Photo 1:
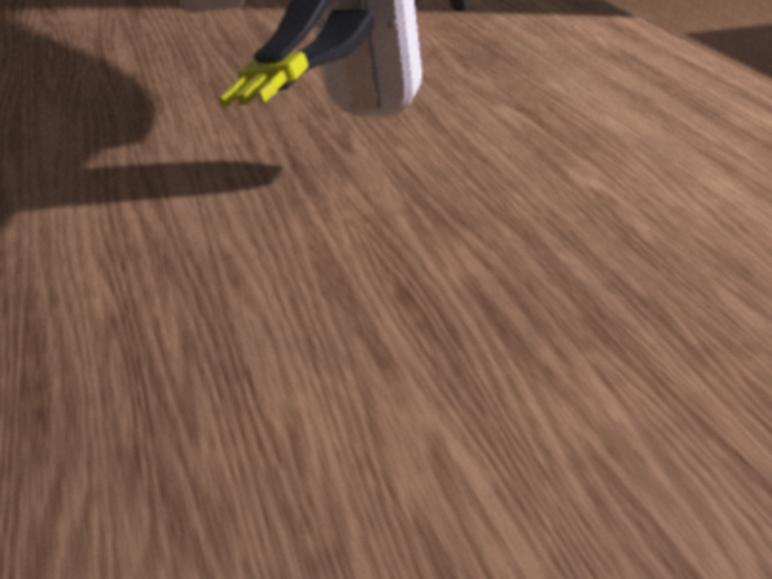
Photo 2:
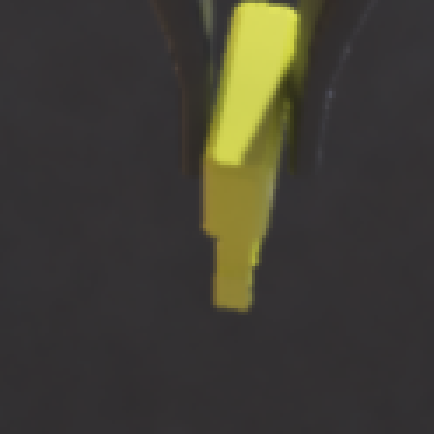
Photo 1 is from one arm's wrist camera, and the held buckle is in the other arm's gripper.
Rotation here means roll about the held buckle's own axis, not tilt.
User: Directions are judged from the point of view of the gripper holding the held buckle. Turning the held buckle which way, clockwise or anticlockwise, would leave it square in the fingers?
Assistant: anticlockwise
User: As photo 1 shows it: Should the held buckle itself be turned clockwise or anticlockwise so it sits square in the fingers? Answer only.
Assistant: clockwise
